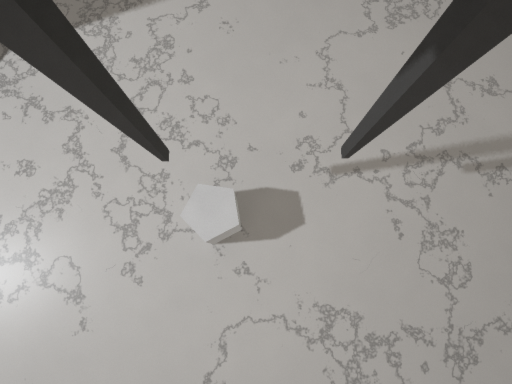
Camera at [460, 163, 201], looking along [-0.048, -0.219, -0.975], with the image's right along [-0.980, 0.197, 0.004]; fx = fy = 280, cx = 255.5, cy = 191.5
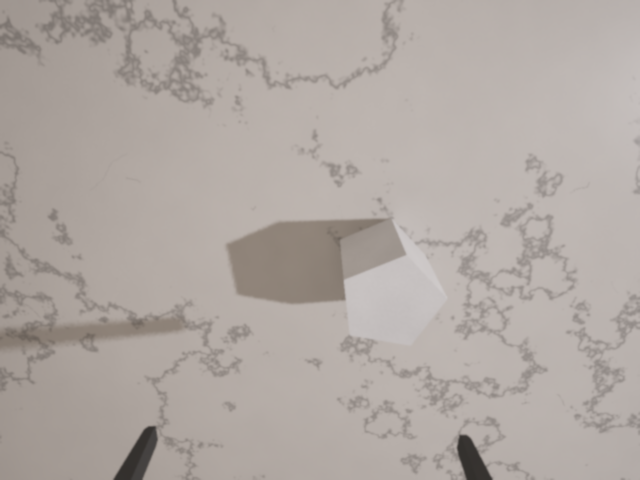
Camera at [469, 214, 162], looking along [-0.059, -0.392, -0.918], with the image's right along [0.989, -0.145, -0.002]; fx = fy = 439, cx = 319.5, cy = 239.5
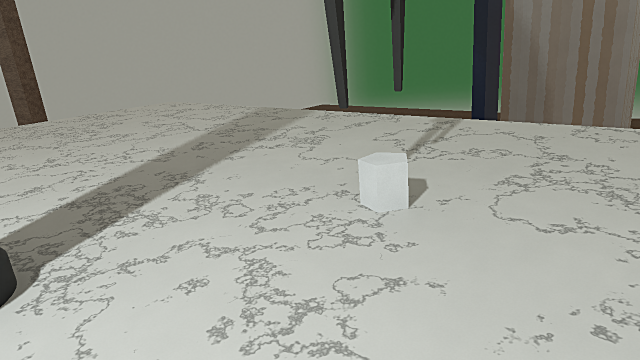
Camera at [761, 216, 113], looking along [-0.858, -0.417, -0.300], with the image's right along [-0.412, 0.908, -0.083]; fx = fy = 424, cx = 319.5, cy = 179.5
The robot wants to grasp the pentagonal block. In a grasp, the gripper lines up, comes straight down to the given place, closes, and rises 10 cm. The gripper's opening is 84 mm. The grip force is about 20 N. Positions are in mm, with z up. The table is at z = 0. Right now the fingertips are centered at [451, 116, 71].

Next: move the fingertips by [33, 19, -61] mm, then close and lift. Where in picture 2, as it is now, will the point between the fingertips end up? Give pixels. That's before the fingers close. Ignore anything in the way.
[388, 265]

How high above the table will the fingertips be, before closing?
11 mm

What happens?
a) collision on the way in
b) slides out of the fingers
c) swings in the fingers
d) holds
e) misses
d
